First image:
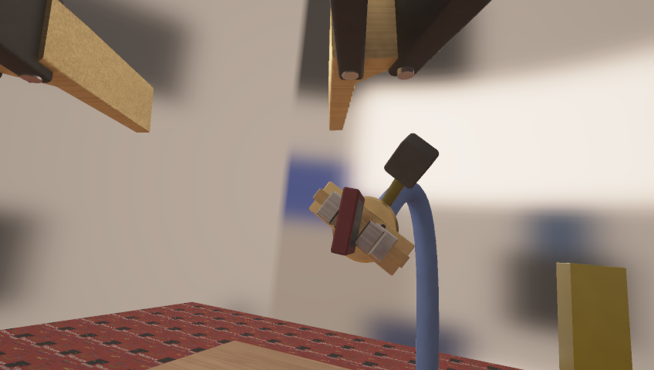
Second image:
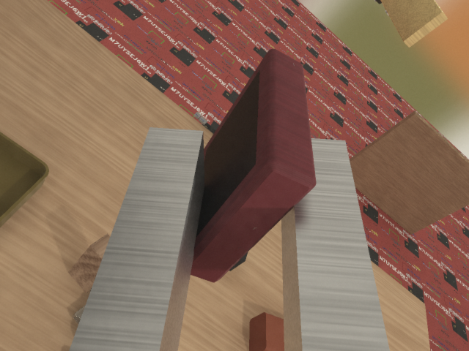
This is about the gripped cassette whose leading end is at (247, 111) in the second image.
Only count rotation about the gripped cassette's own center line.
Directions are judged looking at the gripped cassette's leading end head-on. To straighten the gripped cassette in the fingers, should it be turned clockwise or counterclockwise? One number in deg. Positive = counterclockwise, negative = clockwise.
-26
